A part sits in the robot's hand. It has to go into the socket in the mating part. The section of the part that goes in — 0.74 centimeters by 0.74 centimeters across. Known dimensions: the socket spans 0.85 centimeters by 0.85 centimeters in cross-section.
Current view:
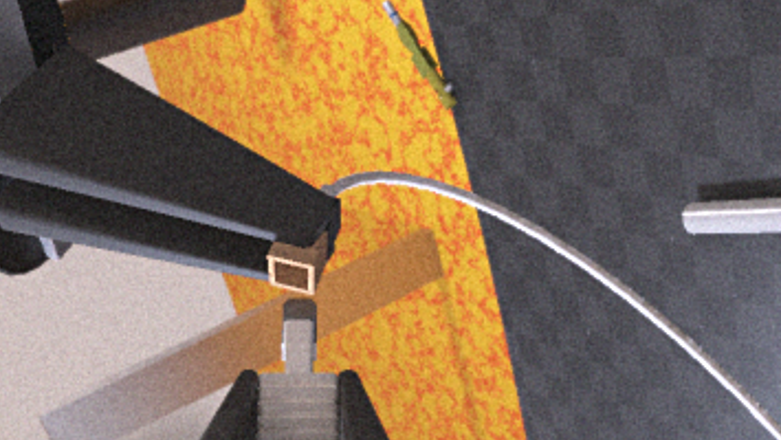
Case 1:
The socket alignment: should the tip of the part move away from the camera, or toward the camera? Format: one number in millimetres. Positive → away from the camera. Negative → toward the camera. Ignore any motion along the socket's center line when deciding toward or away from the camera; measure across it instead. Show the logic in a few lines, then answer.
Tip at (299, 303), socket at (290, 275)
Gap along the axis ≈ 8.9 mm
Pushed straight in, it lands at (311, 274)
Its miss has a component of 9.0 px toward the camera
Scale that way ≈ 2.48 px/mm
Offset = 9.0 / 2.48 = 3.6 mm
So: 3.6
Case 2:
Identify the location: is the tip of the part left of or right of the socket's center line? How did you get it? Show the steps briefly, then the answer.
Tip at (299, 303), socket at (290, 275)
Gap along the axis ≈ 8.9 mm
Pushed straight in, it lands at (311, 274)
Its miss has a component of 18.9 px right
Scale that way ≈ 4.24 px/mm
Offset = 18.9 / 4.24 = 4.5 mm
So: Right
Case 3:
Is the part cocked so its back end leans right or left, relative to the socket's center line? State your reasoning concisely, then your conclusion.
Tip at (299, 303)
30 mm back along its center line: (298, 423)
If it were straight, that would be at (254, 414)
The difference has a component of 44.0 px right
At about 4.81 px/mm, that's 44.0 / 4.81 = 9.1 mm
Its back end leans asin(9.1 / 30) = 18° that way, so its tip points left
So: Right
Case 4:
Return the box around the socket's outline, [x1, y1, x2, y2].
[273, 260, 308, 290]
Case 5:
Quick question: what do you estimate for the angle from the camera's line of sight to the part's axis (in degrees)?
56
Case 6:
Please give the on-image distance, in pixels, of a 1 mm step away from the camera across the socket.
2.4
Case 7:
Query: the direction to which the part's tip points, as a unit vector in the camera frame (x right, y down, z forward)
[0.00, -0.80, 0.59]
